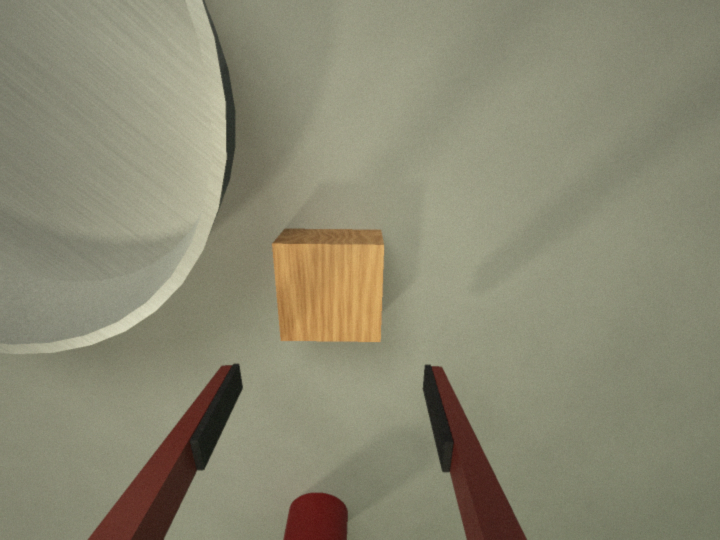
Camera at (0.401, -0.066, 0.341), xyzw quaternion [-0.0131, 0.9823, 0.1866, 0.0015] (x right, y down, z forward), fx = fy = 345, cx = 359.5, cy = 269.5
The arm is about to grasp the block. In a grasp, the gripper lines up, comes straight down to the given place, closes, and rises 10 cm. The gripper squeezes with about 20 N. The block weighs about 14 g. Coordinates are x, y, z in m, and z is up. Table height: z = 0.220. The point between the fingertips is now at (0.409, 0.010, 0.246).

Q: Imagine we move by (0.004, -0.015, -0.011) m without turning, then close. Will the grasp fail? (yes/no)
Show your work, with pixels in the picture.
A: Open fingertips: (237, 319) and (411, 320)
Their height above the table: 0.015 m
Way in: clear.
The fingers overlap it by 0.004 m from their tips.
Width at the pads: 0.034 m
Once gripped, the pads press on it head-on.
Weight: about 14 g
Center of mass: (331, 284), 0.011 m horizontally from the middle of where it's gripped
The pads can hold that.
Answer: no

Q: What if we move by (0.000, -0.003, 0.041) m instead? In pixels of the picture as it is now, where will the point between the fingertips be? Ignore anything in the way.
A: (317, 483)

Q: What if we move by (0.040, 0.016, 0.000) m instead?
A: (218, 409)

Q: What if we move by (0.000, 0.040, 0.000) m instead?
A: (332, 463)

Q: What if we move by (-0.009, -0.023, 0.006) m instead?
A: (361, 327)

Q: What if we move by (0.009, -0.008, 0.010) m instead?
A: (298, 375)
